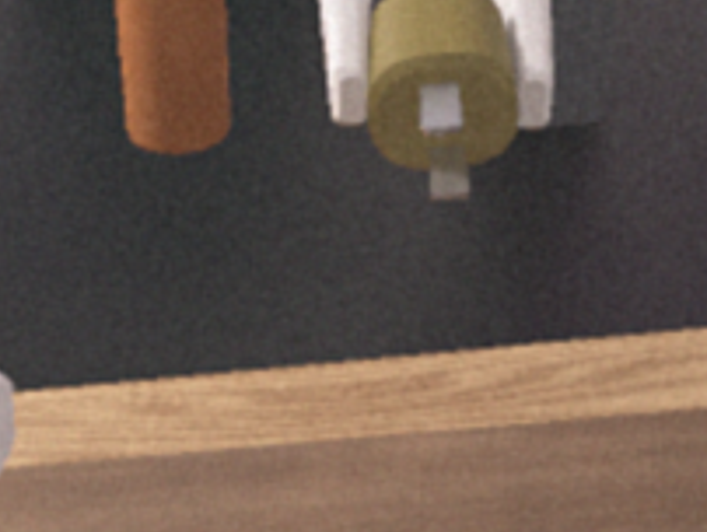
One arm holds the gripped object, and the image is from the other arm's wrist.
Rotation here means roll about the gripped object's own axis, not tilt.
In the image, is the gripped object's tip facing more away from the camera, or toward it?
Toward
